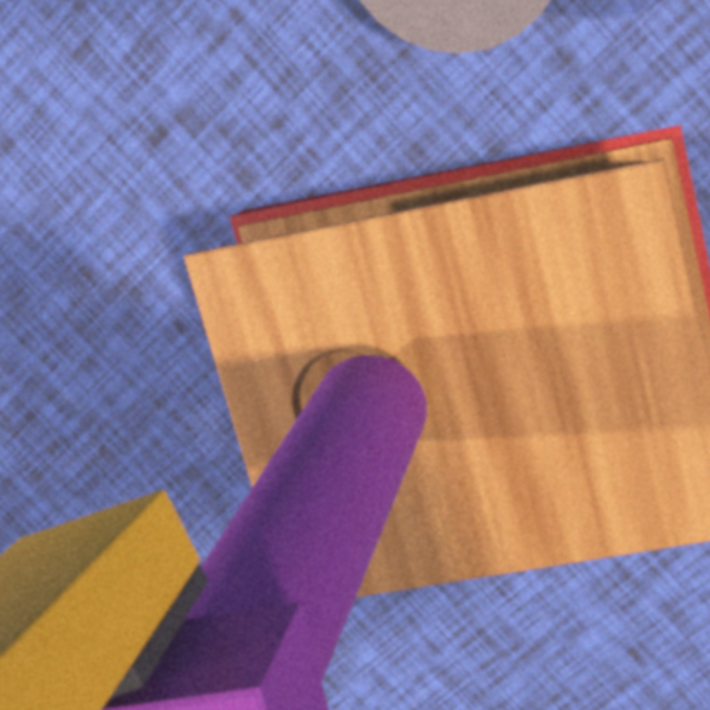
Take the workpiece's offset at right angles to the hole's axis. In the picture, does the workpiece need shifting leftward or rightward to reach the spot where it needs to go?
It needs shifting leftward.

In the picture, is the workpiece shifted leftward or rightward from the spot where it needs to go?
It's shifted rightward.

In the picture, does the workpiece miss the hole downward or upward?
It misses upward in the picture.

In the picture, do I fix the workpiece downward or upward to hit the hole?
Fix it downward in the picture.

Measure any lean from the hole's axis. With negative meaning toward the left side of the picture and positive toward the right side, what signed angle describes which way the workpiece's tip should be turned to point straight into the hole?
+5°

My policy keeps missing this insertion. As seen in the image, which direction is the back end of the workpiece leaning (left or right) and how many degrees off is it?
Right, 5 degrees

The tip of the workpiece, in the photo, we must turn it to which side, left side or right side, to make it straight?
right

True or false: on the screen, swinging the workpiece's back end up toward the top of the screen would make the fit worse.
False

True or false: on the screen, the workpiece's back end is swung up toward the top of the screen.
False
